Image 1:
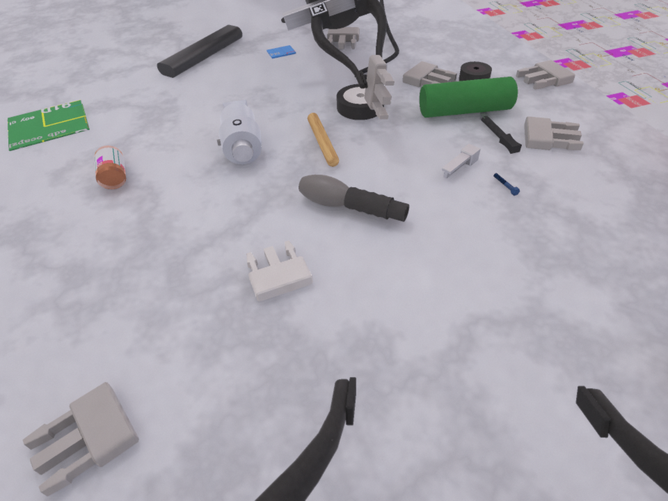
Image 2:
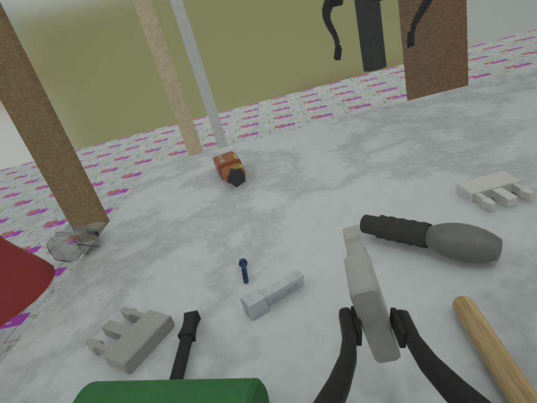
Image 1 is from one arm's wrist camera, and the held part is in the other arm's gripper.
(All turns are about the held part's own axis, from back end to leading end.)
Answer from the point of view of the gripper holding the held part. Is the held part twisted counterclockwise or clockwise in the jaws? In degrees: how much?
counterclockwise, 20°
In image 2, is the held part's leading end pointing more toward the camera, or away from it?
away
